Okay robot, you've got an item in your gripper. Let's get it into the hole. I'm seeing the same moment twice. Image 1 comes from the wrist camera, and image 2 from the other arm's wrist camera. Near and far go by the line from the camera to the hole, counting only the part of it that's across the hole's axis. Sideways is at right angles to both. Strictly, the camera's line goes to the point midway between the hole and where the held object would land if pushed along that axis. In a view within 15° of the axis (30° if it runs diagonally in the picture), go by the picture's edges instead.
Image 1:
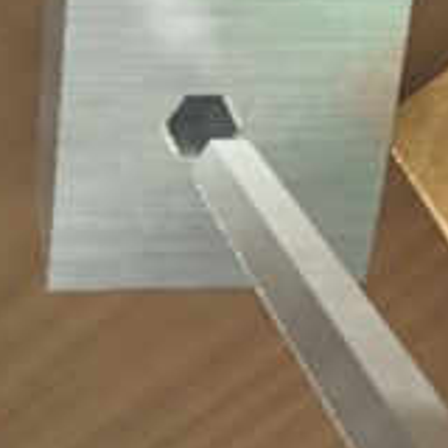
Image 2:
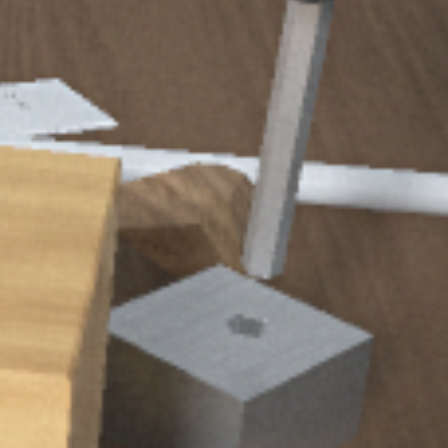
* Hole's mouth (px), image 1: (201, 127)
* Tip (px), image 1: (225, 169)
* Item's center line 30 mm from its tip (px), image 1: (350, 358)
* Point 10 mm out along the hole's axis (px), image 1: (226, 181)
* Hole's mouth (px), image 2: (249, 325)
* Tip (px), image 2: (261, 269)
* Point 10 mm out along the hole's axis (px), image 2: (257, 264)
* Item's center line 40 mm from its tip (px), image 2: (309, 9)
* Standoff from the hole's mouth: 9.5 mm
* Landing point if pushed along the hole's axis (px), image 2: (253, 327)
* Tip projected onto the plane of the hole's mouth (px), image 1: (202, 119)

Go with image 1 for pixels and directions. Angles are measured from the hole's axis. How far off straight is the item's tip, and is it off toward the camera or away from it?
3°, away from the camera

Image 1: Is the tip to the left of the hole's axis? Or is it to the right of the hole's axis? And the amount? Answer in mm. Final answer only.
Right, 0.3 mm

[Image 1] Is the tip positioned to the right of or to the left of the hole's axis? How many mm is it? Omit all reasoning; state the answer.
Right, 0.3 mm

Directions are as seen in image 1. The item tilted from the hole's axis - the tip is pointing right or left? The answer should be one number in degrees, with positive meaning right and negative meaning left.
-4

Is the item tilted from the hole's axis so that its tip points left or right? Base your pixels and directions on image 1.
Left

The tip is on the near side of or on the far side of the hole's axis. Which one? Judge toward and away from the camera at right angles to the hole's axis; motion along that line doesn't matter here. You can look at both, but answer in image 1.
Near side

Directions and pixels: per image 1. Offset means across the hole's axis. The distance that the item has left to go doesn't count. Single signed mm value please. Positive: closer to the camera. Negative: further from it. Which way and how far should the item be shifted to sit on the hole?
-0.7
